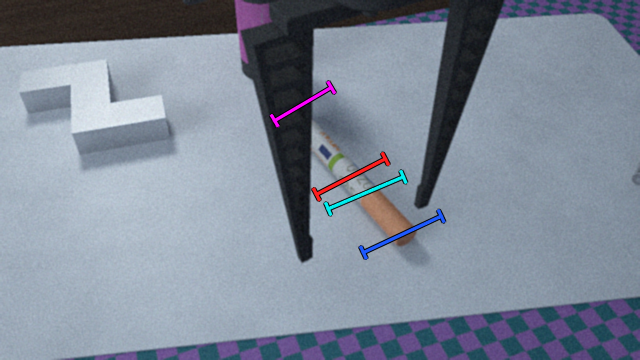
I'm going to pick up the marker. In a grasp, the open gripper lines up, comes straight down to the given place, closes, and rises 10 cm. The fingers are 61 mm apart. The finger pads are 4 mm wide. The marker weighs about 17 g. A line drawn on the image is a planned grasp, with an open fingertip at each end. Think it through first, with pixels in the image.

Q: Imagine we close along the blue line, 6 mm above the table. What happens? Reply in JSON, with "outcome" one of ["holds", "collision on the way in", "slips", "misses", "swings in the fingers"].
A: Open fingertips: (363, 252) and (441, 216)
Way in: clear.
The fingers overlap it by 10 mm from their tips.
Width at the pads: 15 mm
Once gripped, the pads press on it head-on.
Weight: about 17 g
Center of mass: (345, 170), 66 mm horizontally from the middle of where it's gripped
The pads can hold that.
Answer: {"outcome": "holds"}
